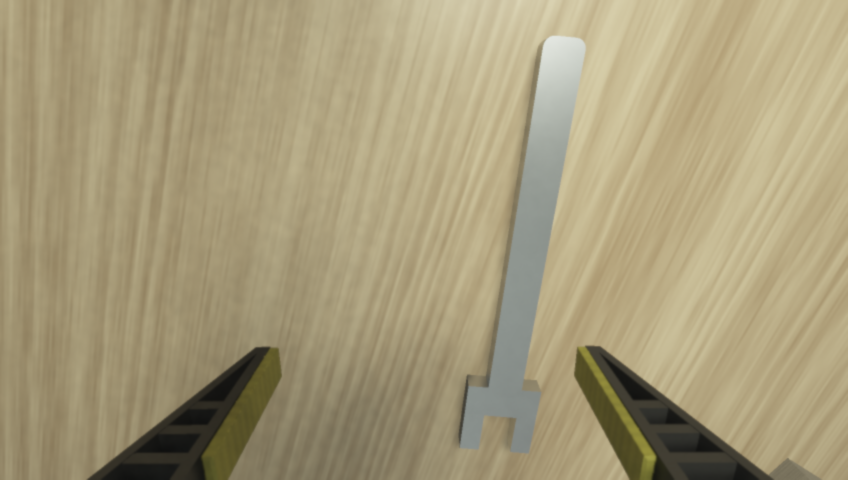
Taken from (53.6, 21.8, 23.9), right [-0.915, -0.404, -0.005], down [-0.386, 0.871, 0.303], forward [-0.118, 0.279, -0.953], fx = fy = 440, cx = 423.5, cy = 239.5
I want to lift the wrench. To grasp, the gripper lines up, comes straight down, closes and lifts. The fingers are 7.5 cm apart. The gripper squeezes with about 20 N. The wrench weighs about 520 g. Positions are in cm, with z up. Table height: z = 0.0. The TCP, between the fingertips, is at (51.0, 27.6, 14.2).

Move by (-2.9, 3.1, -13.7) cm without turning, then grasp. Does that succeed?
No

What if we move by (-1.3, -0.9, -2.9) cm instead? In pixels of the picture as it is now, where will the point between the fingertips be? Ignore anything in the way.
(475, 301)

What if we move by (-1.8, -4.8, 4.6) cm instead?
(707, 322)
